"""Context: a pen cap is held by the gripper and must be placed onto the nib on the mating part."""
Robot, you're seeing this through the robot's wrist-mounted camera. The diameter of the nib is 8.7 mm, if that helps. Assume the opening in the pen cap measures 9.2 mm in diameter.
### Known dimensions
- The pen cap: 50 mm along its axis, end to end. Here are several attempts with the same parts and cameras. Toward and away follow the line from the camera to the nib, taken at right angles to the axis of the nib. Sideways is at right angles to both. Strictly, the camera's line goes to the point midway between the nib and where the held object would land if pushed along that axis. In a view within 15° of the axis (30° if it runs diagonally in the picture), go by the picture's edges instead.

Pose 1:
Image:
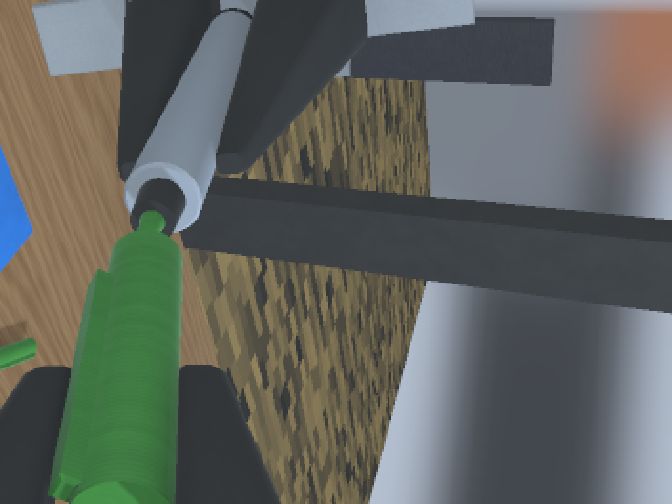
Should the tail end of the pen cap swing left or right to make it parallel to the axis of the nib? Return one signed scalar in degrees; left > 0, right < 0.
9

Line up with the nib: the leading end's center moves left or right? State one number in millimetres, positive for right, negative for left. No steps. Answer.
-1.5

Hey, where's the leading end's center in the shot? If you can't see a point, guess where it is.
[146, 259]

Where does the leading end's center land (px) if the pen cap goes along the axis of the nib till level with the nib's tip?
[154, 240]

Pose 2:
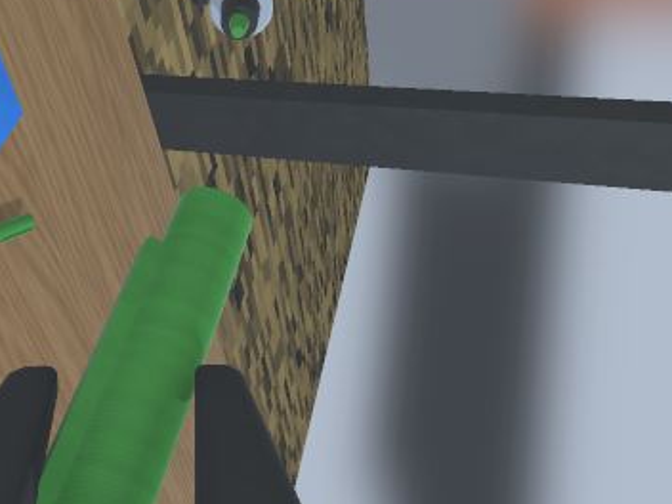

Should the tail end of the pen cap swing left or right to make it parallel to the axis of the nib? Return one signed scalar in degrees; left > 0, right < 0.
-12

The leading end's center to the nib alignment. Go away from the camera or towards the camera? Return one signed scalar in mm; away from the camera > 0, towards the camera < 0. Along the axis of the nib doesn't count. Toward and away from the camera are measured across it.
-2.5

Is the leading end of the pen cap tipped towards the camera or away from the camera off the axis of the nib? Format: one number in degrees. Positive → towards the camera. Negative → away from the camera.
17

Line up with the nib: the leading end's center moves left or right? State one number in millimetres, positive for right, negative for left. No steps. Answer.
0.3

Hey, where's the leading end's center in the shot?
[215, 211]

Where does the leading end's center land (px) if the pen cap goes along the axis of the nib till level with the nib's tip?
[235, 43]

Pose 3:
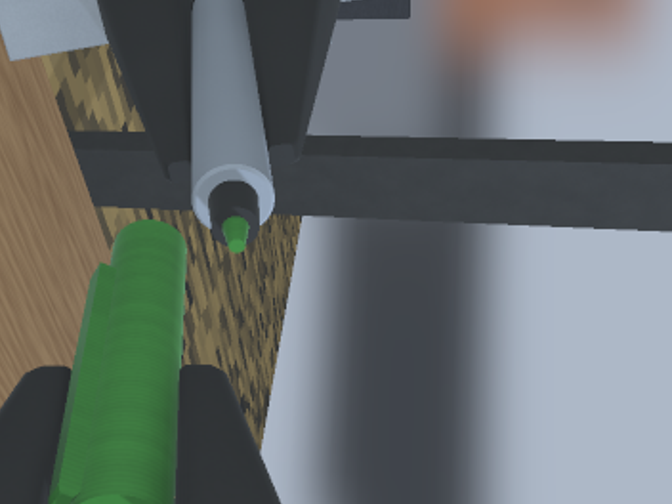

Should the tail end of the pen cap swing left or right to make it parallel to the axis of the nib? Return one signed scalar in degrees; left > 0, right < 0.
-1

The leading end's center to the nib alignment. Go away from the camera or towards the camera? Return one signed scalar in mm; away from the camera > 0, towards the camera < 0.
0.2

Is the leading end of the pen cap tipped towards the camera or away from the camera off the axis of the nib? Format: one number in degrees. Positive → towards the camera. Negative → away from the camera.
1

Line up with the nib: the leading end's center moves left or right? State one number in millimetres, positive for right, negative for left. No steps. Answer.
13.5

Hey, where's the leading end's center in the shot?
[150, 248]

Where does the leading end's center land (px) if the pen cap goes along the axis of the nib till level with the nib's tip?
[150, 245]

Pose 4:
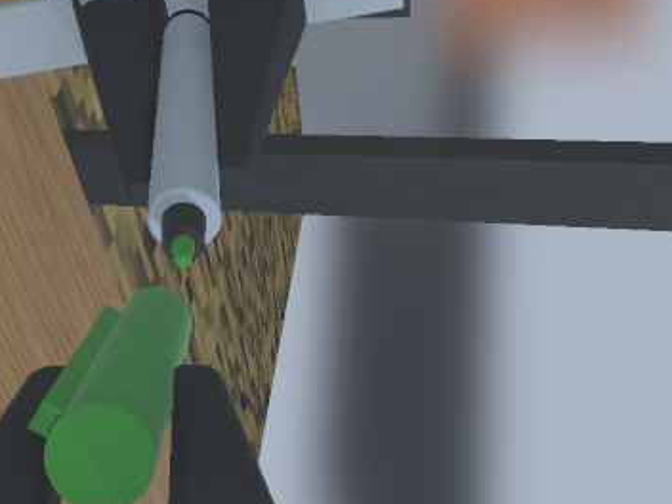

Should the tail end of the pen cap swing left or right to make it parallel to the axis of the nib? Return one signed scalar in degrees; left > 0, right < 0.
-5

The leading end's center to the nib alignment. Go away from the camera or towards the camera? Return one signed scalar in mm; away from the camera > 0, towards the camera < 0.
0.7

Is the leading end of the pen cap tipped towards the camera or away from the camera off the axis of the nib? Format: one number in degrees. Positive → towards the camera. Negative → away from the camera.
-24

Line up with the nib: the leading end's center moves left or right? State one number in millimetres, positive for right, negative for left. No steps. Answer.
4.0

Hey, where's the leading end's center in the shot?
[156, 321]

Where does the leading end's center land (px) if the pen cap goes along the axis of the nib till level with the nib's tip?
[160, 257]

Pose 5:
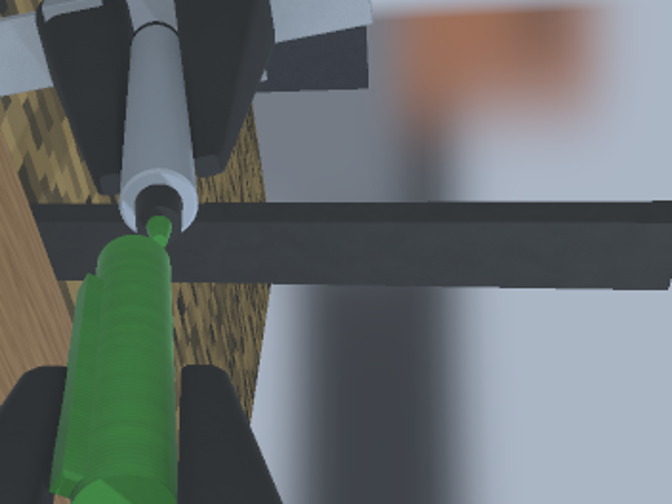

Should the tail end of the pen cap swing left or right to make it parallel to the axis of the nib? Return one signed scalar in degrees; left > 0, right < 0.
0

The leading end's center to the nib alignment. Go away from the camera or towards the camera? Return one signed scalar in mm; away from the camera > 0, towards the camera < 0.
0.0

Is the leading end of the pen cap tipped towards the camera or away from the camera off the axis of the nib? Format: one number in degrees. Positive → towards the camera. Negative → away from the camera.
0

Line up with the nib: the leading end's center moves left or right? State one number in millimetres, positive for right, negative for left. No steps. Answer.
4.0

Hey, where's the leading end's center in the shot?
[133, 265]

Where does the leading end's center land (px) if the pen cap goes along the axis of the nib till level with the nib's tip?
[134, 241]

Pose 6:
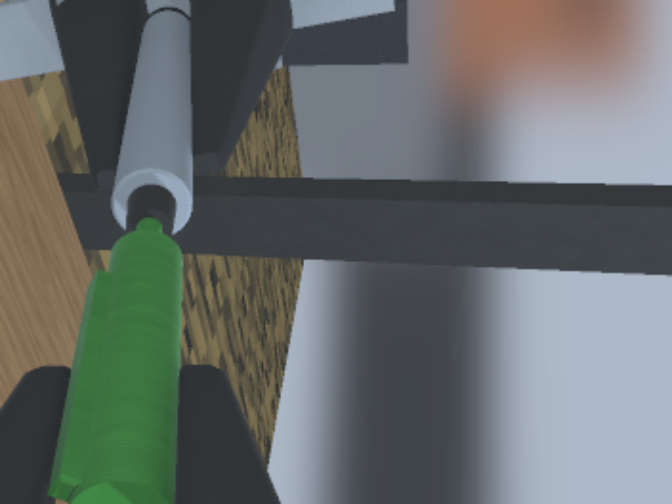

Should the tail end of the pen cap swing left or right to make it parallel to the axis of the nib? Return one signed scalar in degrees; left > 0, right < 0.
0

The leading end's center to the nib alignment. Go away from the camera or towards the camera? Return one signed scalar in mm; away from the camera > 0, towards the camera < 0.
0.0

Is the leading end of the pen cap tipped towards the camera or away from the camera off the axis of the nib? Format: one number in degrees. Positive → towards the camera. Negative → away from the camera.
0

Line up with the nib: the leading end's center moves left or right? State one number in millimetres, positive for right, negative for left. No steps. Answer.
0.0

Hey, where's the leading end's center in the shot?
[146, 259]

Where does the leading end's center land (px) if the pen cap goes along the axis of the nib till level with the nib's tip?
[147, 245]

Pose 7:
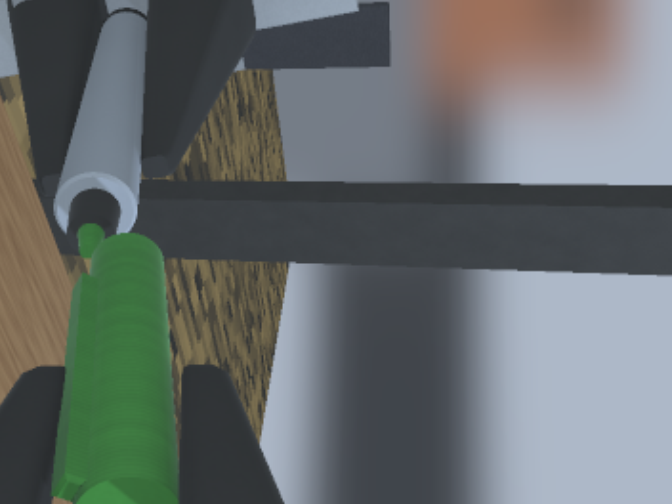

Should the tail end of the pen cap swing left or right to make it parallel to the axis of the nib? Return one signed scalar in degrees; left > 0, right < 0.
3

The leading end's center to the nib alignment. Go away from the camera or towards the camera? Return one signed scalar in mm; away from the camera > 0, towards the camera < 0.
-0.9

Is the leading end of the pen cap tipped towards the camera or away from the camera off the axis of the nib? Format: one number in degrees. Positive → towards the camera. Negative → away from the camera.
-1

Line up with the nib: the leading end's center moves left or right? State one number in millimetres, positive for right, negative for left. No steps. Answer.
-6.3

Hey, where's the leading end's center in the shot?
[127, 263]

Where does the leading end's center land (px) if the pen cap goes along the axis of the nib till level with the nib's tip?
[127, 261]

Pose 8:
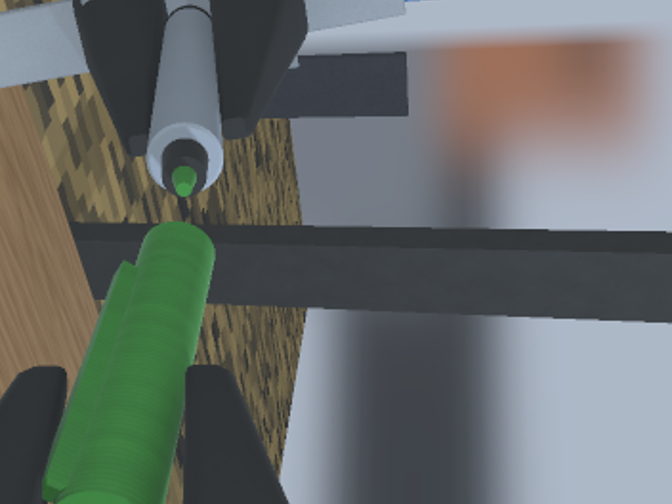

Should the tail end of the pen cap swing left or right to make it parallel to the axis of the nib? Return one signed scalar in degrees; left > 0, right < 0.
-8

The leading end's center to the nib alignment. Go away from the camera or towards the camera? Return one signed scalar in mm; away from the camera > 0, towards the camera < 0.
-4.1

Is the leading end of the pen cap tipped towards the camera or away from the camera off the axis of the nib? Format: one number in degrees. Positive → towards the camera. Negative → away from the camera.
8

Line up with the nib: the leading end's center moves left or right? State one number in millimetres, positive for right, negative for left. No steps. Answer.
0.4

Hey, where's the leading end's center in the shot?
[178, 250]

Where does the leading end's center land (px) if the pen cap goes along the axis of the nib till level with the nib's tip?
[180, 211]
